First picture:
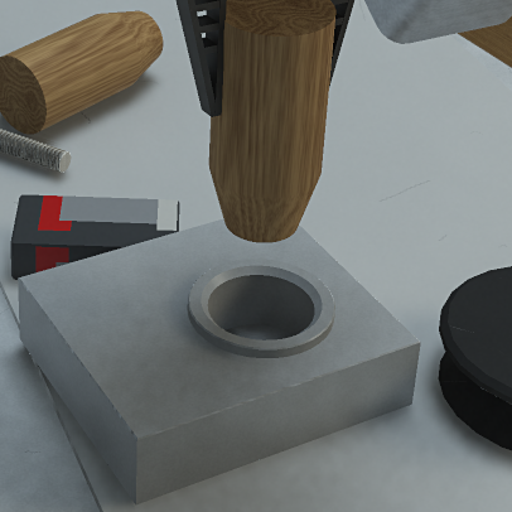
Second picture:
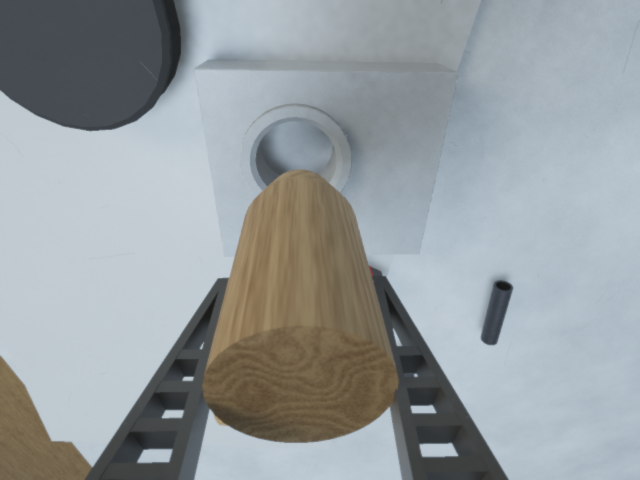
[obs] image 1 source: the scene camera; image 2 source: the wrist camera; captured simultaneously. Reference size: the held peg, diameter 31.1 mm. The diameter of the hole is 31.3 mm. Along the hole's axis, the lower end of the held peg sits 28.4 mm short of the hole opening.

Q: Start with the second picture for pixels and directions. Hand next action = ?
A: Move the held peg 1.5 mm to the left and 0.6 mm toward the viewer. Then slide it straight in.

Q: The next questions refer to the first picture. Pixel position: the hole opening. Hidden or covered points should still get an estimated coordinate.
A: (261, 301)

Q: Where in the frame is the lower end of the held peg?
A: (261, 221)

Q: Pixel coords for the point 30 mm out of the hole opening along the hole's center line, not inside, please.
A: (267, 216)

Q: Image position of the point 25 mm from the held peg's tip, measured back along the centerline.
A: (266, 146)

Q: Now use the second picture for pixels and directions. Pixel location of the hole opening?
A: (296, 164)

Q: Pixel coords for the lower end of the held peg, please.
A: (300, 200)

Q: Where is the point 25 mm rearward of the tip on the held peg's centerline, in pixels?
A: (300, 244)

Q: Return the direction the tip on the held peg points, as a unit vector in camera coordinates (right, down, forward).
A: [-0.05, -0.55, 0.83]

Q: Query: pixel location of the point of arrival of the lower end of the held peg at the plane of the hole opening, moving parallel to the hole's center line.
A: (300, 165)

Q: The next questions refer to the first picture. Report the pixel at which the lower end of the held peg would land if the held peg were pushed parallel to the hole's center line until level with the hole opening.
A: (255, 301)

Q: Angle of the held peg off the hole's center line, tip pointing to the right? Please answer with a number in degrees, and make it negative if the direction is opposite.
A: 0.0

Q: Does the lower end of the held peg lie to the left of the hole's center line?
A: Yes

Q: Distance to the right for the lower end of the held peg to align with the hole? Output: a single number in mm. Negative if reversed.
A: 1.6
